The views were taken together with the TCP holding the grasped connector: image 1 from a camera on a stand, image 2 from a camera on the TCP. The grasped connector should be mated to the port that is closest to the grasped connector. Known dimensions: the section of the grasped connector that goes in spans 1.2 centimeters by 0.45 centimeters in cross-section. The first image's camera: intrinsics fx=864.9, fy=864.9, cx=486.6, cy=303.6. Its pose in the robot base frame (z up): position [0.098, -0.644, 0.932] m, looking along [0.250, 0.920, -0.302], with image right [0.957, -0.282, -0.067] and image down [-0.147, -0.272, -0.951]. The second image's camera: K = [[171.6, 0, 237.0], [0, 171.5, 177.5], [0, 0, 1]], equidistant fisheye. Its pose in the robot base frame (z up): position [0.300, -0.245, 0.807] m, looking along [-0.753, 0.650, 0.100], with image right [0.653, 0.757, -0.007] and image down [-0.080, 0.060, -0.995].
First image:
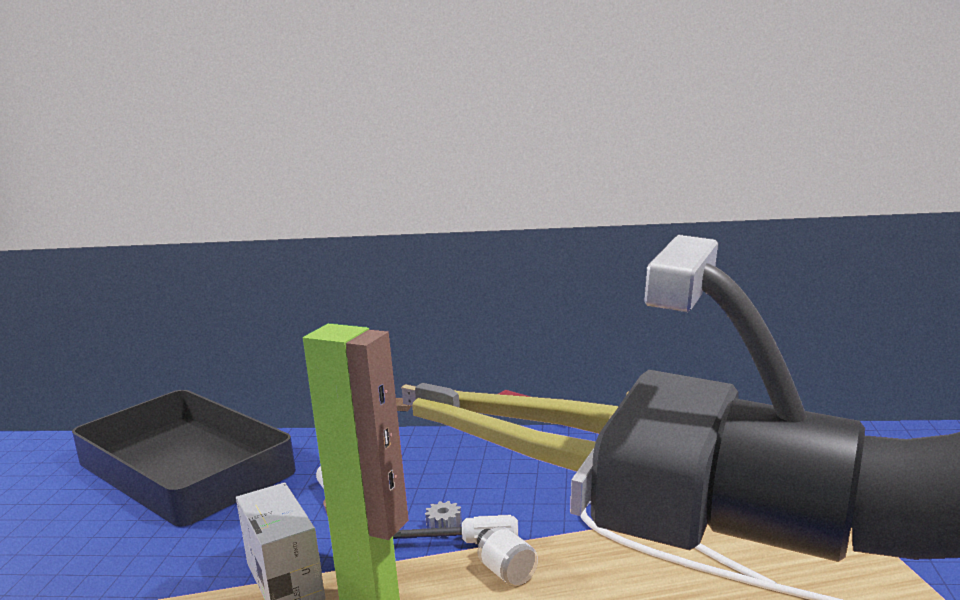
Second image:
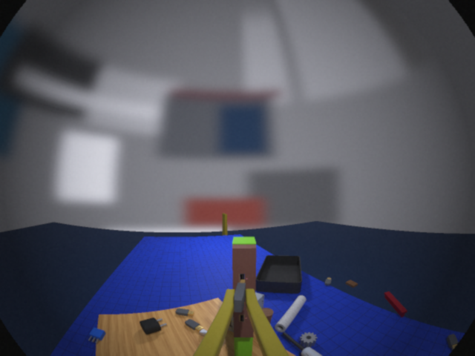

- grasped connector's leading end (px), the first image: (404, 394)
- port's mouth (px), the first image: (381, 394)
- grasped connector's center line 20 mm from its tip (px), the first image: (429, 399)
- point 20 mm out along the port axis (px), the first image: (408, 398)
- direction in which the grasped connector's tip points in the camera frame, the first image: [-0.85, -0.11, 0.52]
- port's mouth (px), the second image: (242, 278)
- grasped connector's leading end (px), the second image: (242, 284)
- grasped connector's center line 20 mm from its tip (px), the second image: (240, 294)
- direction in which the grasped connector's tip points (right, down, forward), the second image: [0.13, 0.09, 0.99]
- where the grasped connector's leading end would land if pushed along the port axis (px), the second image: (242, 277)
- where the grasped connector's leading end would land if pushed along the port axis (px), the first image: (382, 391)

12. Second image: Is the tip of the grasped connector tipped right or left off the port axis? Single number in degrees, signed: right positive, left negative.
6.1

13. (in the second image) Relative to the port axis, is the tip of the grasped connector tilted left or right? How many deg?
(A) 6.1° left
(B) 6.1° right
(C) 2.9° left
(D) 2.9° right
B

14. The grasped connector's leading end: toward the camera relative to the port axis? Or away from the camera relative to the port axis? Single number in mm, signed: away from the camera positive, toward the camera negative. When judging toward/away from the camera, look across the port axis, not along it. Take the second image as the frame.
-2.1

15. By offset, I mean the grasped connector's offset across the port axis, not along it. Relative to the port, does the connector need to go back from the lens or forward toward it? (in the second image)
Back from the lens, 2.1 mm.

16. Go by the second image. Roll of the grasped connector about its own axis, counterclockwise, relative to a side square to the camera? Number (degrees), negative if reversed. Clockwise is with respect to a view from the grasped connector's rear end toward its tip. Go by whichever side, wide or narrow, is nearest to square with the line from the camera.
10.0
